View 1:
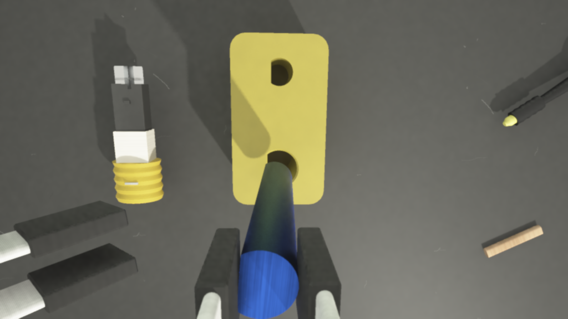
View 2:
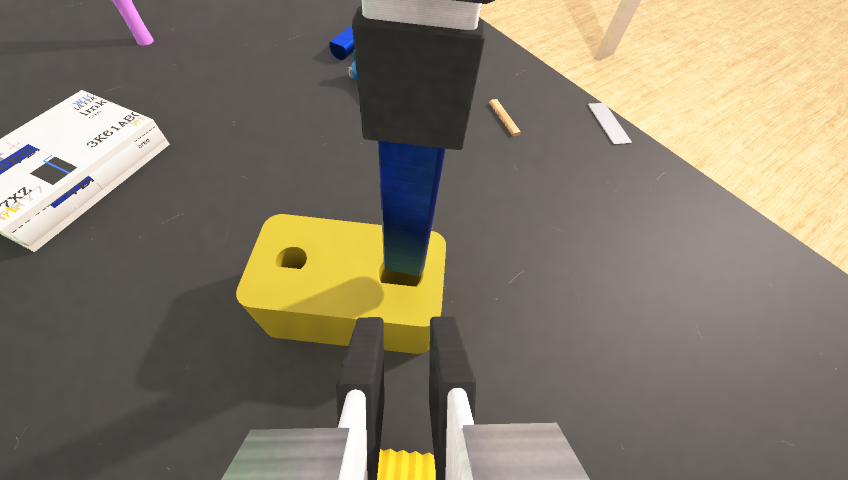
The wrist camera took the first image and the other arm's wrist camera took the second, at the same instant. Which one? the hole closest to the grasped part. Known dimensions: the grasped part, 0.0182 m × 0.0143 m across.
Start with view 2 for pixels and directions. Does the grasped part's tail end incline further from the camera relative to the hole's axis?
No
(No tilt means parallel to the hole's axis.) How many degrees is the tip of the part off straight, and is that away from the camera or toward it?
3°, away from the camera
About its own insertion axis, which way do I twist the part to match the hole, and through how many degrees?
Counterclockwise, through 5 degrees.
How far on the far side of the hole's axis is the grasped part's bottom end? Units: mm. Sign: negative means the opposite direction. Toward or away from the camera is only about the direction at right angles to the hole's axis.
-3
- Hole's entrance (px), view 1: (278, 168)
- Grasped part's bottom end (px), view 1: (274, 178)
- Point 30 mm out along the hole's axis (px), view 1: (280, 183)
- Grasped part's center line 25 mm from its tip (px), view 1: (272, 194)
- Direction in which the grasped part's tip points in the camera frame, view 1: [0.01, -0.22, 0.98]
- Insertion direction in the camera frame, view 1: [-0.05, -0.20, 0.98]
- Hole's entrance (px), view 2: (400, 271)
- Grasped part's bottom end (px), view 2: (404, 262)
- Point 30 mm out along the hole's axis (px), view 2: (401, 237)
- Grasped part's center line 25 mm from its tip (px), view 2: (406, 233)
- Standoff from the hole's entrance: 14 mm
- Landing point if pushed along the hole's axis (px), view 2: (403, 277)
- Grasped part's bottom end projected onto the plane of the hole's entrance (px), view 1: (273, 172)
